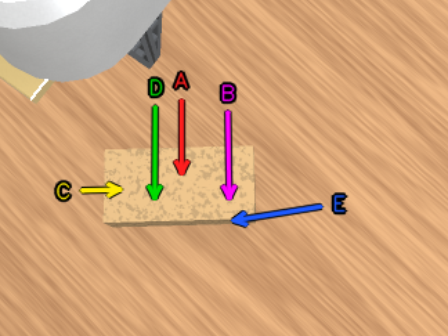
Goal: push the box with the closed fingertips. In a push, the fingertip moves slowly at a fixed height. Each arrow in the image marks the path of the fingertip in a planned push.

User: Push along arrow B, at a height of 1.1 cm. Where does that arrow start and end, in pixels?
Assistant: From (227, 112) to (229, 197)

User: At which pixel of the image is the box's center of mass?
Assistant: (181, 187)

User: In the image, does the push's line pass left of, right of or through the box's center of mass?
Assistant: Right of it

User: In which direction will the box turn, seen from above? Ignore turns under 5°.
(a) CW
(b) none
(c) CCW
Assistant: a
